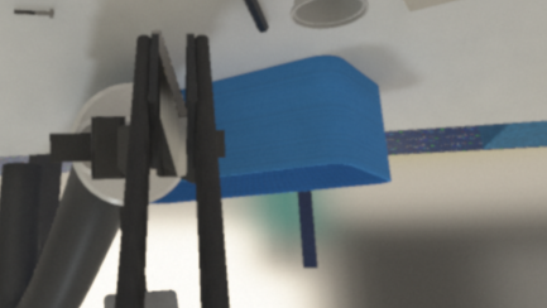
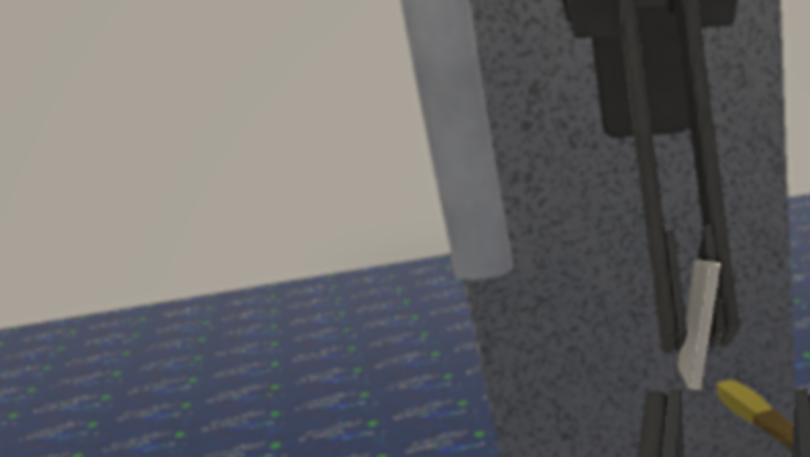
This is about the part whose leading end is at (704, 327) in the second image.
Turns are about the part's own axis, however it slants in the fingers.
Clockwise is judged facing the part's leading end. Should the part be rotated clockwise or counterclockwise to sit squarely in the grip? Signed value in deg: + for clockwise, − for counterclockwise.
-15
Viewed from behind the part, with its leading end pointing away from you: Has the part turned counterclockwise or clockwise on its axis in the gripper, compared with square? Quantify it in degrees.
15° counterclockwise
